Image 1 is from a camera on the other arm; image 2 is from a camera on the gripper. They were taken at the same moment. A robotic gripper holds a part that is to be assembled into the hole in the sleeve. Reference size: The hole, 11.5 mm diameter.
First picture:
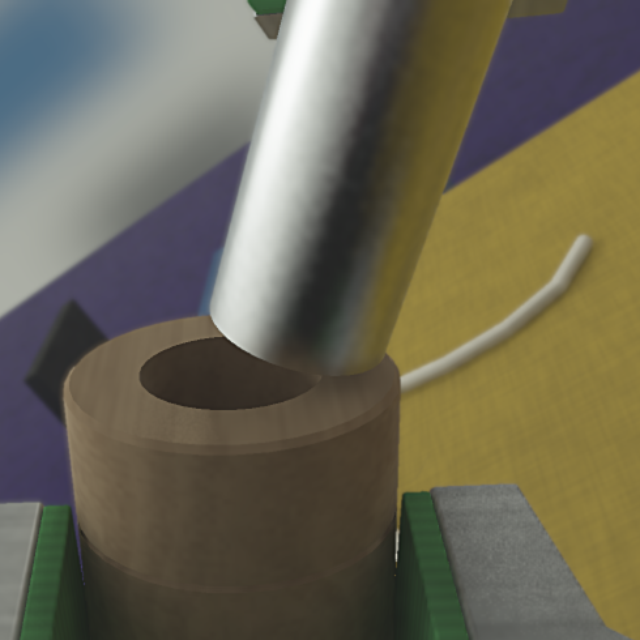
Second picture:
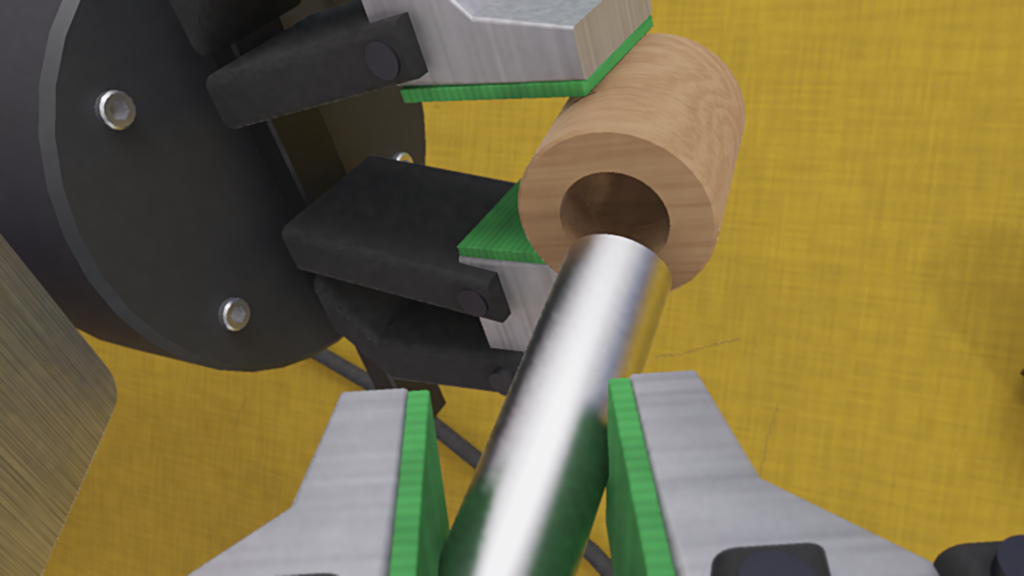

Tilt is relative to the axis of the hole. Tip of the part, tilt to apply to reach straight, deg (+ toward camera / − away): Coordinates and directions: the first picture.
7°

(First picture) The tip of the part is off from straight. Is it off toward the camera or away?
away

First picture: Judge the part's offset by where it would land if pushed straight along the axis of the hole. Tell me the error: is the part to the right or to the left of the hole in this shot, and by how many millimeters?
To the right, 4.2 millimeters

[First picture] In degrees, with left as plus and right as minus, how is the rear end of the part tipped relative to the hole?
-15°

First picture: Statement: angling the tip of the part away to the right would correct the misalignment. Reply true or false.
true

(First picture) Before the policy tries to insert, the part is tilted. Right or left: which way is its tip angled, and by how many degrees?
Left, 15 degrees
